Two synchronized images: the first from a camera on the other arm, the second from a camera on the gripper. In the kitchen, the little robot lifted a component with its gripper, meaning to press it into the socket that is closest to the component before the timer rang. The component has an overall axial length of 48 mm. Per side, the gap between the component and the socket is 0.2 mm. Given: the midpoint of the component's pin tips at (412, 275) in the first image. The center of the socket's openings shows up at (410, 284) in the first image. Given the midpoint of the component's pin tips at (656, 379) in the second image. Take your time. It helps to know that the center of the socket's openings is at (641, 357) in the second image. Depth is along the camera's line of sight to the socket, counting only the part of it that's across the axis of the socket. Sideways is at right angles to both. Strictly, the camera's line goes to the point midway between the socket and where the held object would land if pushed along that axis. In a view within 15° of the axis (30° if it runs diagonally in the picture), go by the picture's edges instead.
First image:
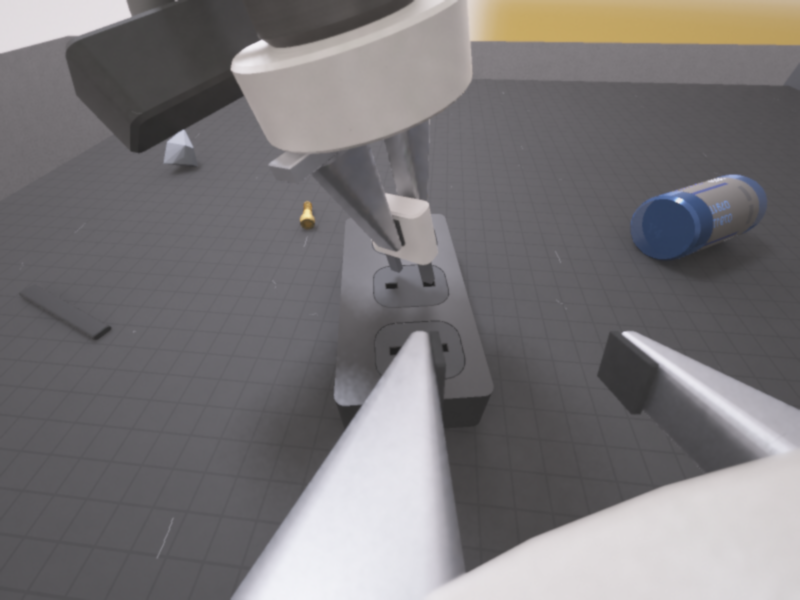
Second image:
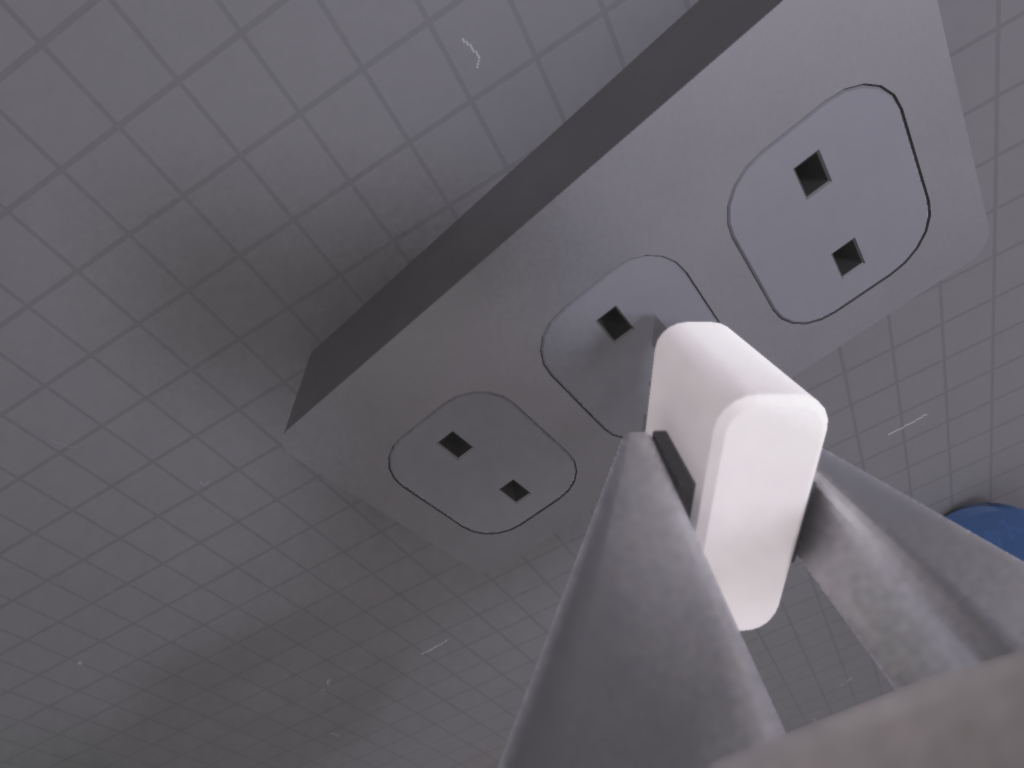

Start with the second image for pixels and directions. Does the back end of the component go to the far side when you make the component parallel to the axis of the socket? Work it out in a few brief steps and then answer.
If it were straight, the component would be seen about 41° from end-on
It's seen about 28° from end-on
Its back end leans 41 - 28 = 13° to the near side, so its leading end points to the far side
Answer: yes

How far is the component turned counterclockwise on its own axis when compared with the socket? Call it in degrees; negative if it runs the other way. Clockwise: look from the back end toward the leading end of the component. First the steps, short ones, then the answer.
Across its leading end, its midline runs from (647, 379) to (666, 379)
Matched to the socket, that would run from (648, 385) to (664, 373)
So it's rolled about 40° clockwise
Answer: -40

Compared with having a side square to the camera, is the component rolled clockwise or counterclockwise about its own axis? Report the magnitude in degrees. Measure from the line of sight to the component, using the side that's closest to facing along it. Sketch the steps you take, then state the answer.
Across its leading end, its midline runs from (647, 379) to (666, 379)
Square to the camera, that would run from (648, 384) to (665, 374)
So it's rolled about 35° clockwise
Answer: 35° clockwise

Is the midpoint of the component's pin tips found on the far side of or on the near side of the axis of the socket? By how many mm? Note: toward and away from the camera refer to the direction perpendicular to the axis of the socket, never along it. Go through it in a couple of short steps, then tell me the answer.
The second image: leading end at (656, 379), socket at (641, 357)
The first image: leading end at (412, 275), socket at (410, 284)
Let g be the gap along the axis, d the offset away from the second image's camera, and s the offset to the right in the second image
s ≈ 0.0 mm
In the second image it looks 5.6 mm out along the axis: 0.61 g + 0.79 d = 5.6
In the first image it looks 1.0 mm across the axis (right is positive): 1.0 d - 0.05 s = 1.0
Solving: g = 7.9 mm, d = 1.0 mm
Answer: 1.0 mm to the far side

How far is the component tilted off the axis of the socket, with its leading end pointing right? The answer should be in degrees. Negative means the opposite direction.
1

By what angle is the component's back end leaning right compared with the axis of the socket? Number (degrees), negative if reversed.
-1
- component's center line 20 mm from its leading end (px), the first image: (404, 248)
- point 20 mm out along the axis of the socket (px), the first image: (411, 258)
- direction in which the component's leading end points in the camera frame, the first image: [0.23, 0.64, 0.73]
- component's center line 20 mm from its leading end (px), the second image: (685, 424)
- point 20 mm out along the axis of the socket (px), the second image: (678, 411)
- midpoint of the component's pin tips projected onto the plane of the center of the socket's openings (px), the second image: (643, 360)
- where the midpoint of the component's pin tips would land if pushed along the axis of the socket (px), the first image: (412, 284)

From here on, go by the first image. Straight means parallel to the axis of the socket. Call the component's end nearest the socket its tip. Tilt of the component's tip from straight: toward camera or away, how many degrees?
Away, 2°

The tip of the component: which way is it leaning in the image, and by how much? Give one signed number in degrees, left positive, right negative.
-13°
